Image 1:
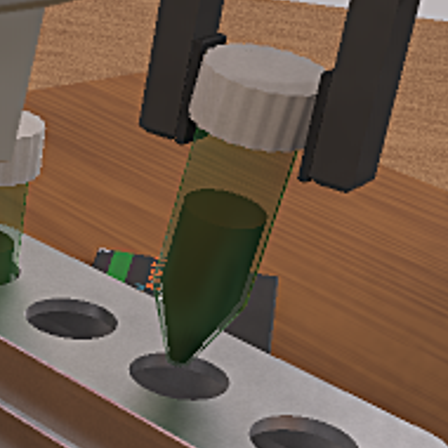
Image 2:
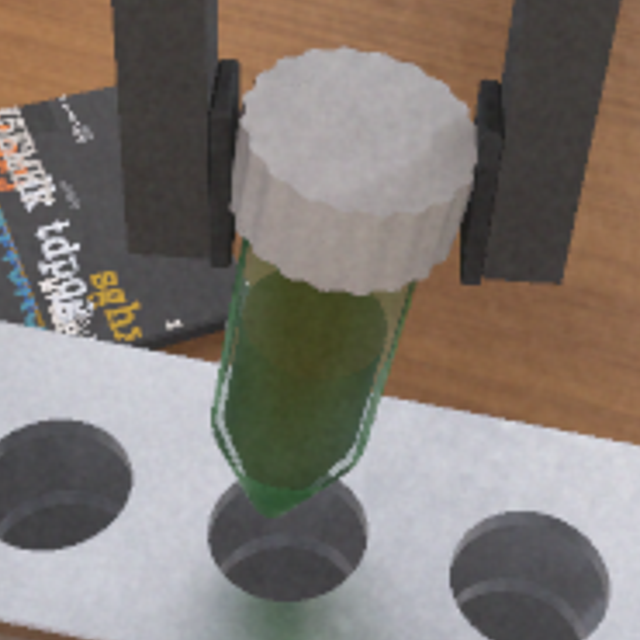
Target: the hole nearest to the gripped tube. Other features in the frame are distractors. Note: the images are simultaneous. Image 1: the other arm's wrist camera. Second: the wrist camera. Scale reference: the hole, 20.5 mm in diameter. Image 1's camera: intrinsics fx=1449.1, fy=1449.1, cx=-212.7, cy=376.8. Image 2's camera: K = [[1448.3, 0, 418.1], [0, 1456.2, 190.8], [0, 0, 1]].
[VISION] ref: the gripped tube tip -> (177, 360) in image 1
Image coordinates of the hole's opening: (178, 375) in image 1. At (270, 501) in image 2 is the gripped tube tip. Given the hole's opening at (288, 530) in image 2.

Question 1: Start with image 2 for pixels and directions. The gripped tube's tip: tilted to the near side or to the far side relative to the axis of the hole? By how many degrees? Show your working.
If it were straight, the gripped tube would be seen about 35° from end-on
It's seen about 34° from end-on
Its tail end leans 35 - 34 = 1° to the near side, so its tip points to the far side
Final answer: Far side, 1 degree
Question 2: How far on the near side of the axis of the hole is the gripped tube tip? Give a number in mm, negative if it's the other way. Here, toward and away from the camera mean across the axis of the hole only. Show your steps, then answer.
Image 2: tip at (270, 501), hole at (288, 530)
Image 1: tip at (177, 360), hole at (178, 375)
Let g be the gap along the axis, d the offset away from image 2's camera, and s the offset to the right in image 2
s ≈ -2.3 mm
In image 2 it looks 3.5 mm out along the axis: 0.56 g + 0.83 d + 0.01 s = 3.5
In image 1 it looks 3.1 mm out along the axis: 0.89 g + 0.42 d - 0.19 s = 3.1
Solving: g = 1.5 mm, d = 3.3 mm
Final answer: -3.3
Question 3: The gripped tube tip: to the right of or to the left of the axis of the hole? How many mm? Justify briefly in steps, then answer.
Tip at (270, 501), hole at (288, 530)
Gap along the axis ≈ 1.4 mm
Pushed straight in, it lands at (270, 508)
Its miss has a component of 18.4 px left
Scale that way ≈ 7.83 px/mm
Offset = 18.4 / 7.83 = 2.3 mm
Final answer: Left, 2.3 mm
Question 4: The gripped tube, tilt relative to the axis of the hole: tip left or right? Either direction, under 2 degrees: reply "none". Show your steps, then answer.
Tip at (270, 501)
50 mm back along its center line: (336, 235)
If it were straight, that would be at (278, 221)
The difference has a component of 58.4 px right
At about 9.56 px/mm, that's 58.4 / 9.56 = 6.1 mm
Its tail end leans asin(6.1 / 50) = 7° that way, so its tip points left
Final answer: Left
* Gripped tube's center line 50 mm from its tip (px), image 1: (245, 144)
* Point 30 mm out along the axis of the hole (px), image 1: (203, 243)
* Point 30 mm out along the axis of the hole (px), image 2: (294, 378)
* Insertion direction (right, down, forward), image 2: [-0.09, 0.73, 0.68]
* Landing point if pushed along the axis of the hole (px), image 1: (176, 366)
